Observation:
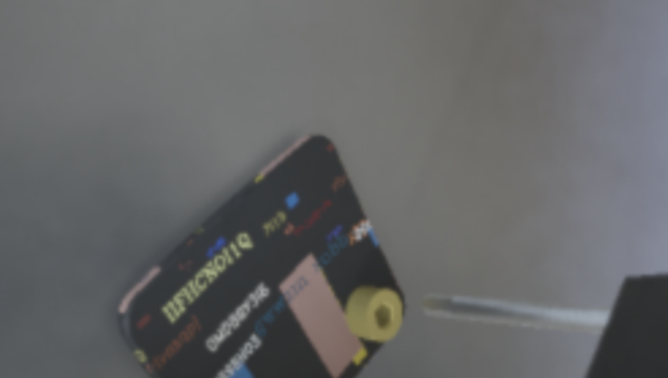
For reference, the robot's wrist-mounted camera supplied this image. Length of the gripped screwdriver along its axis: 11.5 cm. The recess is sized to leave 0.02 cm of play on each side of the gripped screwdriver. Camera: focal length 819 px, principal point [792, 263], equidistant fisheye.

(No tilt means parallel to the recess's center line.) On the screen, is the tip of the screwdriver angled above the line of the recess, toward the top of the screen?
No
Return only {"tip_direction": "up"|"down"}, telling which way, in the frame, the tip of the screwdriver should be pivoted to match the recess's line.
{"tip_direction": "up"}
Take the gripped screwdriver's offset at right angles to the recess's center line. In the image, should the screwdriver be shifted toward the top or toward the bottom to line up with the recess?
Toward the bottom
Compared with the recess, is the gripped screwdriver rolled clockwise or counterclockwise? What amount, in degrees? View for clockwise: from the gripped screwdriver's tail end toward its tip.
Hard to tell from this view: somewhere between 52° clockwise and 11° clockwise. A closer look or another angle would help.
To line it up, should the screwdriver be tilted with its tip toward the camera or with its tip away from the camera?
Tilt it 3° with its tip toward the camera.
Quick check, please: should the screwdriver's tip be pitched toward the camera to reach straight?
Yes
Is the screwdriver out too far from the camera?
Yes
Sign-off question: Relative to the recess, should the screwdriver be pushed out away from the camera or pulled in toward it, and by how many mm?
In toward the camera, 8.0 mm
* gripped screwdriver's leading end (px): [428, 304]
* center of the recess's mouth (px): [384, 315]
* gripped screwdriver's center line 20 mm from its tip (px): [489, 310]
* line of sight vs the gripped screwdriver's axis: 45°
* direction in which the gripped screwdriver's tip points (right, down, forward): [-0.94, -0.04, 0.34]
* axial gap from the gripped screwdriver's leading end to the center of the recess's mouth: 6.0 mm
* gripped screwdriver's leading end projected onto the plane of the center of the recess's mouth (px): [410, 301]
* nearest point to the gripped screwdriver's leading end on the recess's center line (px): [402, 319]
